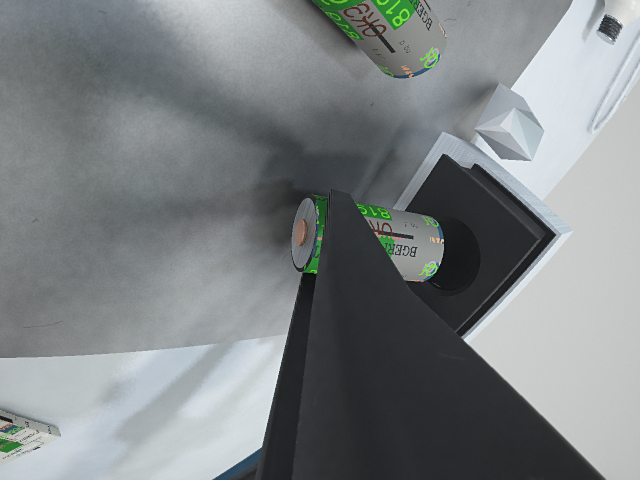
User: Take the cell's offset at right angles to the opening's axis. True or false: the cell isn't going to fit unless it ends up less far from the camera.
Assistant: True
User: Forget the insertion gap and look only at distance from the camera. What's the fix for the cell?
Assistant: Move it toward the camera.
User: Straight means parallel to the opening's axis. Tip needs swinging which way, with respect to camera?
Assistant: Away from the camera.
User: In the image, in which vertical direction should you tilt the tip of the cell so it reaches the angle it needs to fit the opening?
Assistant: Up
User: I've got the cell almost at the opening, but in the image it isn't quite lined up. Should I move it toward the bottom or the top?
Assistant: bottom
